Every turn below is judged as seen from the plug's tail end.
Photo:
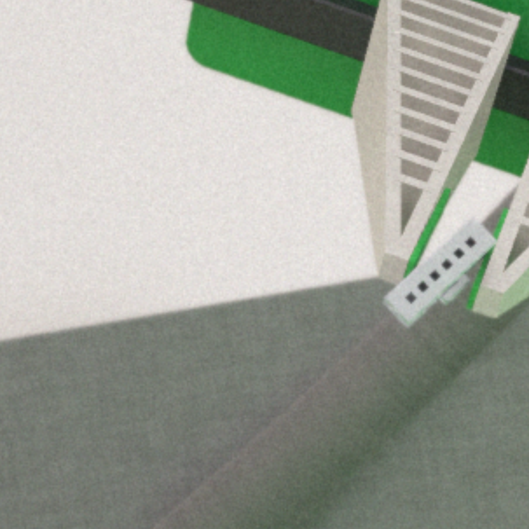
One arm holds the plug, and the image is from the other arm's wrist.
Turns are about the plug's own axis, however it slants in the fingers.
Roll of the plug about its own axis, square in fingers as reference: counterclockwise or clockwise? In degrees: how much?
28° counterclockwise
